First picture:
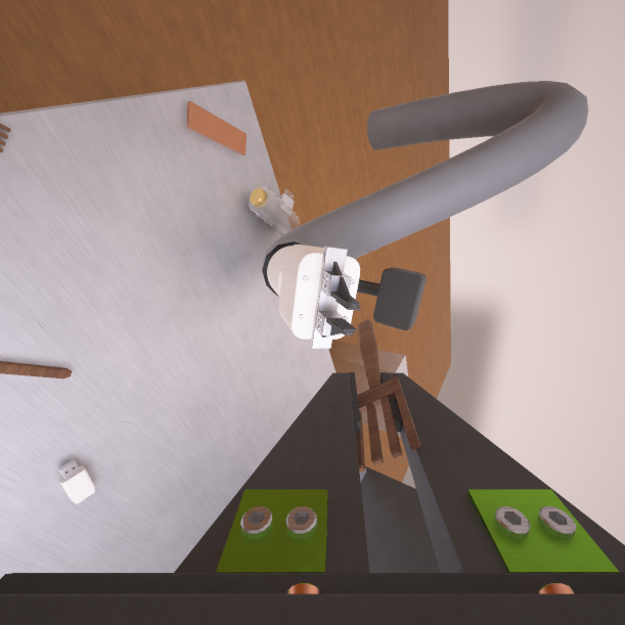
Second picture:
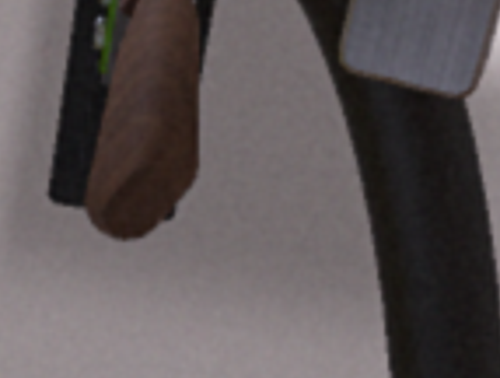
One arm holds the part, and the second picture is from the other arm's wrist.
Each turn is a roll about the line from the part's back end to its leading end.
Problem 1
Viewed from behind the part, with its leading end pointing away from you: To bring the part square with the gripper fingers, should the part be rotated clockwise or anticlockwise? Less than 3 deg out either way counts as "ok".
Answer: Clockwise

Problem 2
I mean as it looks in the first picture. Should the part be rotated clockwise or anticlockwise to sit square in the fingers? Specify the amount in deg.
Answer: Clockwise, 29 deg

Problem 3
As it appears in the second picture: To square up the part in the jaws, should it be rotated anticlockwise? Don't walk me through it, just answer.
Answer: Yes

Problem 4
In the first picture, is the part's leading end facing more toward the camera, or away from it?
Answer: Away
